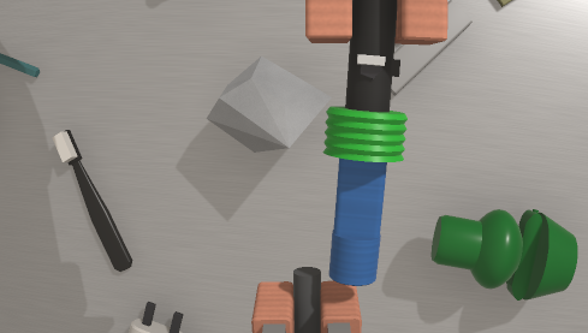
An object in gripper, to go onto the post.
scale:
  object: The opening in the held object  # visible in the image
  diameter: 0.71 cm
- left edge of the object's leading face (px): [328, 275]
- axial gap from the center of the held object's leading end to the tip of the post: 0.5 mm
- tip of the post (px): [307, 271]
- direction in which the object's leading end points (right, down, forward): [-0.06, 0.95, 0.30]

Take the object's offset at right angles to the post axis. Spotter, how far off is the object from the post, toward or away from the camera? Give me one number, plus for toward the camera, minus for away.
+5.0 mm

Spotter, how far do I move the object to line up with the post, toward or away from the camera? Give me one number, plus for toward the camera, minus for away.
-5.0 mm

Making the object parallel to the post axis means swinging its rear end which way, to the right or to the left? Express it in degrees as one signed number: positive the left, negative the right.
+4

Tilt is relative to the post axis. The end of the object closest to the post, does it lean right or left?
It leans left.

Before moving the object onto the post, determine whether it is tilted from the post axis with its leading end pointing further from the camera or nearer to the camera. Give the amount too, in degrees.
0°
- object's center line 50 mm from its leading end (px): [371, 53]
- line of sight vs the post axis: 69°
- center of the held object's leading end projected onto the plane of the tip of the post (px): [352, 279]
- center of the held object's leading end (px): [352, 277]
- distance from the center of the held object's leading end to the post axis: 11.7 mm
